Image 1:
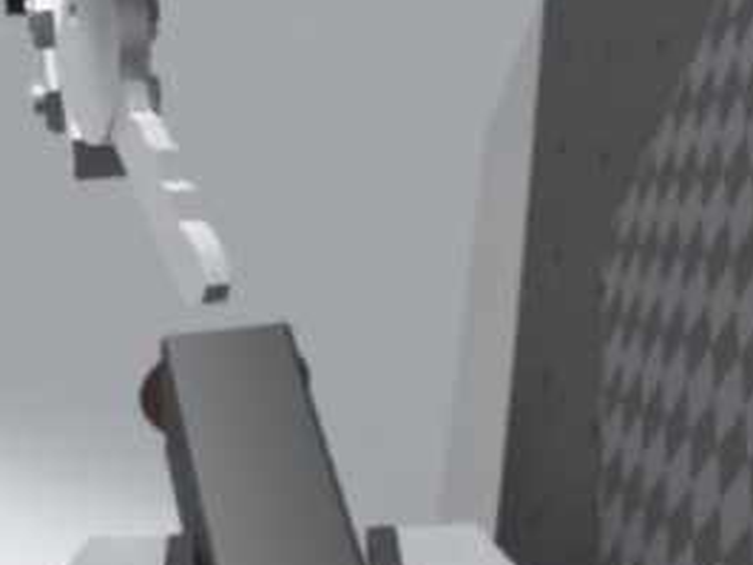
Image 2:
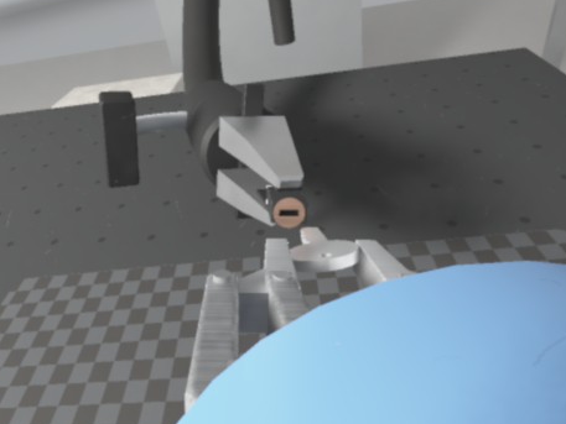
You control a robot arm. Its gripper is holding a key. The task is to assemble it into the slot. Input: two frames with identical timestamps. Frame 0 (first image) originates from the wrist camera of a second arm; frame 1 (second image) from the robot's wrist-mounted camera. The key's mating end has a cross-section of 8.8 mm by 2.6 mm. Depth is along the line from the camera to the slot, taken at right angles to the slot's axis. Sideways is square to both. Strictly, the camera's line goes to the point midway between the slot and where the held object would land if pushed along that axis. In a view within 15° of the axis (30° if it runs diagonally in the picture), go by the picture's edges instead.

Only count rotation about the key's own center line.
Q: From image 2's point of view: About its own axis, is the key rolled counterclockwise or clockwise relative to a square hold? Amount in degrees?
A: counterclockwise, 10.6°
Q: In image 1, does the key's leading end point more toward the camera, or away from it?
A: toward
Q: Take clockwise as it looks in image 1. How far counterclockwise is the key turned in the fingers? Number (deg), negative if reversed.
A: -10.6
